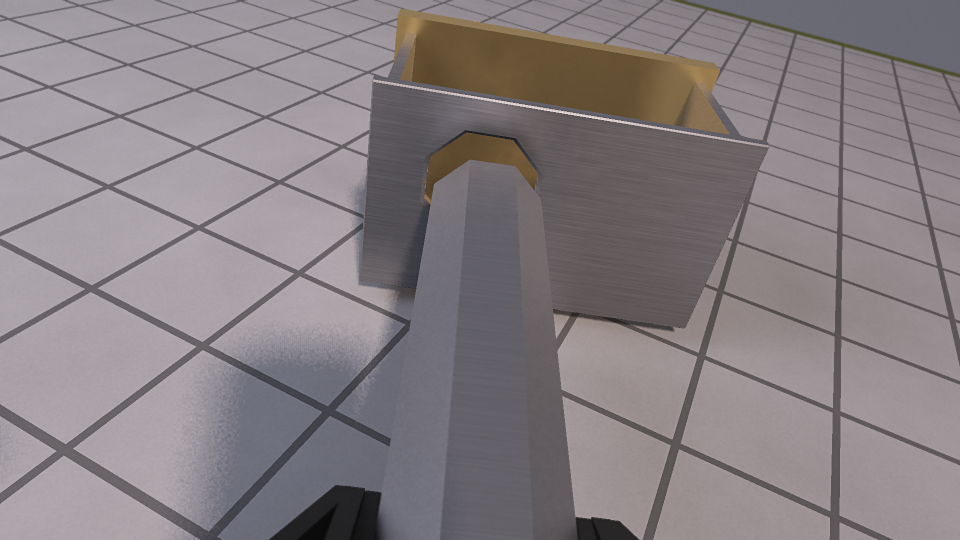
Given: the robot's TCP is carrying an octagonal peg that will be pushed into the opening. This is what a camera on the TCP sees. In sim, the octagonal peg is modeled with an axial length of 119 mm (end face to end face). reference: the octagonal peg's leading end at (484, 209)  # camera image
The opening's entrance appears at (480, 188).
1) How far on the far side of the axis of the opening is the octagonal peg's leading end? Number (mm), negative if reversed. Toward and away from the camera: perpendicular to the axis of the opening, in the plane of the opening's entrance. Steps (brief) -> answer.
Tip at (484, 209), opening at (480, 188)
Gap along the axis ≈ 10.4 mm
Pushed straight in, it lands at (485, 188)
Its miss has a component of 0.4 px nearer to the camera
Scale that way ≈ 3.5 px/mm
Offset = 0.4 / 3.5 = 0.1 mm
=> -0.1
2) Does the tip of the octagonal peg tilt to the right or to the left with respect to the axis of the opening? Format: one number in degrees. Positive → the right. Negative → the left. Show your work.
Tip at (484, 209)
50 mm back along its center line: (479, 349)
If it were straight, that would be at (477, 351)
The difference has a component of 2.5 px to the right
At about 5.6 px/mm, that's 2.5 / 5.6 = 0.4 mm
Its tail end leans asin(0.4 / 50) = 0° that way
=> 0
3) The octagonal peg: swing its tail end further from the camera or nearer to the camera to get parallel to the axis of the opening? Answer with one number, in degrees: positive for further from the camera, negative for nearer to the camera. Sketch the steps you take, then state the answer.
If it were straight, the octagonal peg would be seen about 30° from end-on
It's seen about 30° from end-on
Its tail end leans 30 - 30 = 0°
=> 0
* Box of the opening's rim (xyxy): [424, 135, 537, 236]
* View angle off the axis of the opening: 29°
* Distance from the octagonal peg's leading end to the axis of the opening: 1.2 mm
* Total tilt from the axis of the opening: 1°
